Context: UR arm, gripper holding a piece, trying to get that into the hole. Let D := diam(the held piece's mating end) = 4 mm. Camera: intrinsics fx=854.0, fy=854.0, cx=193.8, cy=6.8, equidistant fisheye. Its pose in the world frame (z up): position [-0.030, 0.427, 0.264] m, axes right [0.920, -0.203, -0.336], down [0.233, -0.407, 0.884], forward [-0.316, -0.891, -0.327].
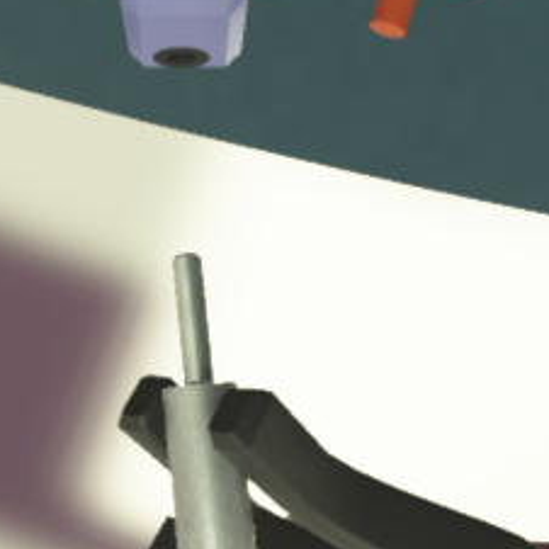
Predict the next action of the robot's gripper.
Tilt the piece's back end 6° left and 5° to the far side, pivoting on its tip. Move the piece 0.8 mm left and 2.0 mm to the far side. Then guide it straight in.

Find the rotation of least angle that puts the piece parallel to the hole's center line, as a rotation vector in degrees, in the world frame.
[4, -7, -1]

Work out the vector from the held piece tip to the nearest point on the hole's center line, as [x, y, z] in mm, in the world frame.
[-1.2, -1.8, 0.4]

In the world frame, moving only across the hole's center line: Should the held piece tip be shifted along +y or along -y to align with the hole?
-y

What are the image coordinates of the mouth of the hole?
(181, 57)

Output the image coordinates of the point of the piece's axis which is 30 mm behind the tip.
(209, 476)

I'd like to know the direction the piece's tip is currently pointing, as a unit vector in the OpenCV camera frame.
[-0.10, -0.86, 0.49]

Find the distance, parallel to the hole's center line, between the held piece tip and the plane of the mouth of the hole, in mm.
29.4 mm

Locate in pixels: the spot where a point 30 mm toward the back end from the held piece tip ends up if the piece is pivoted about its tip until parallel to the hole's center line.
(186, 475)

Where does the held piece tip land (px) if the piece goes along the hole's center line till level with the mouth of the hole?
(187, 52)
